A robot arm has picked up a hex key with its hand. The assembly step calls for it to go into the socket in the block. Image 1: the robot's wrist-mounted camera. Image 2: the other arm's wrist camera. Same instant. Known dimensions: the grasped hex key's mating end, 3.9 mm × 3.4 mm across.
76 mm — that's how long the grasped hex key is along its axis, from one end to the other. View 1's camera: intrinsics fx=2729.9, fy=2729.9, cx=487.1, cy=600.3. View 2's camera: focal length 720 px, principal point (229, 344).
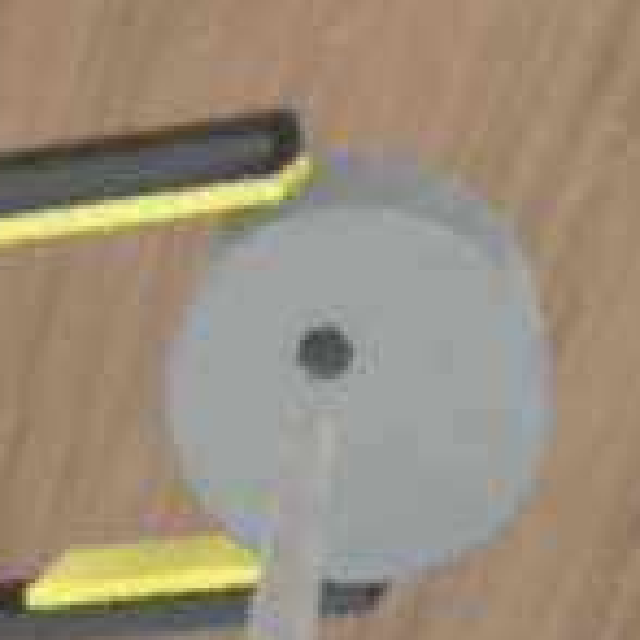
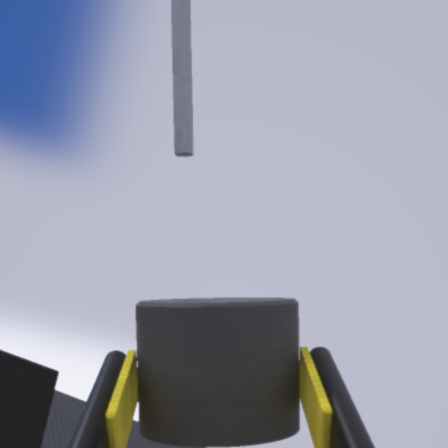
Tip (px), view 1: (310, 429)
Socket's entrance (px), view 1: (324, 354)
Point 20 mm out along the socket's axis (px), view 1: (315, 420)
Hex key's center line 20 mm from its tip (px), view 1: (298, 513)
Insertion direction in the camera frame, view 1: [-0.02, -0.33, 0.94]
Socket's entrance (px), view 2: (194, 300)
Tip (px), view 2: (184, 155)
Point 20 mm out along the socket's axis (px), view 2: (192, 196)
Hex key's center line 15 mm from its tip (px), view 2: (182, 75)
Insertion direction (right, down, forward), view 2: [0.02, 1.00, 0.09]
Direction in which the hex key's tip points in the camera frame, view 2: [0.02, 1.00, 0.09]
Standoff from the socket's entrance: 0.0278 m
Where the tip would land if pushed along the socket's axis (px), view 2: (187, 300)
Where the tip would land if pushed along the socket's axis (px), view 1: (323, 336)
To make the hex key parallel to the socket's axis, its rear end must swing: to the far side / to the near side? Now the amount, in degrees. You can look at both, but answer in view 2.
0°
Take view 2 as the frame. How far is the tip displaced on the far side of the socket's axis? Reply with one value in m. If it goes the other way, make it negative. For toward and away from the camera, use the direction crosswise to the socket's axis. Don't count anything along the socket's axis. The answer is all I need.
0.0003
